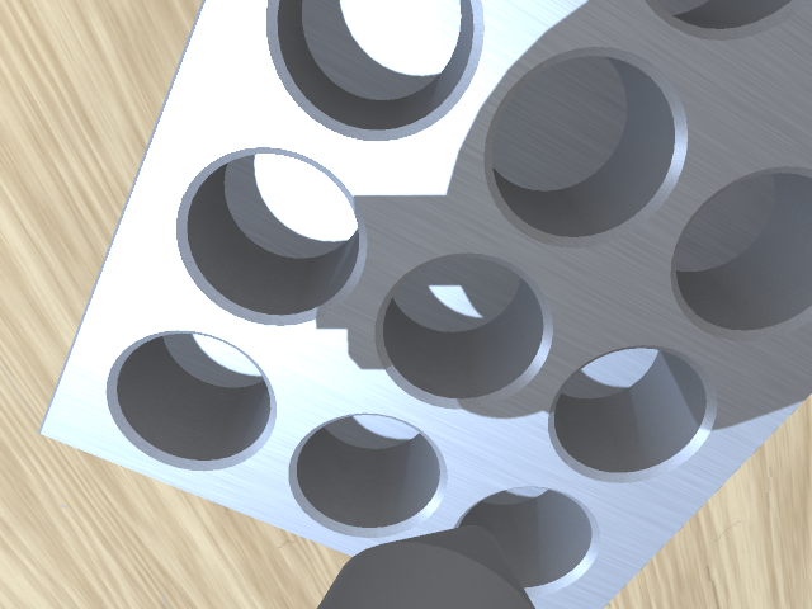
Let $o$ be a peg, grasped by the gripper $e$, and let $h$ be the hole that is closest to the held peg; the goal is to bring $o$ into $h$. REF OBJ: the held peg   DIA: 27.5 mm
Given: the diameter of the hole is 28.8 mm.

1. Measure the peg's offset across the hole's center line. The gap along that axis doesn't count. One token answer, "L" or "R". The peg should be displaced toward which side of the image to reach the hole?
R
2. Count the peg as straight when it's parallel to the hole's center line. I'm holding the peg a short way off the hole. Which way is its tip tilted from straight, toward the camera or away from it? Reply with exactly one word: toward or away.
away
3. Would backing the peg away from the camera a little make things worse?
Yes
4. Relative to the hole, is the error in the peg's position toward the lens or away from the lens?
Away from the lens
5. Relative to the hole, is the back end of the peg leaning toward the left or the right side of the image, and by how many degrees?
Toward the left side, 21 degrees
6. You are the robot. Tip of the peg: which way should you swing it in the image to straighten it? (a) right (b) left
b
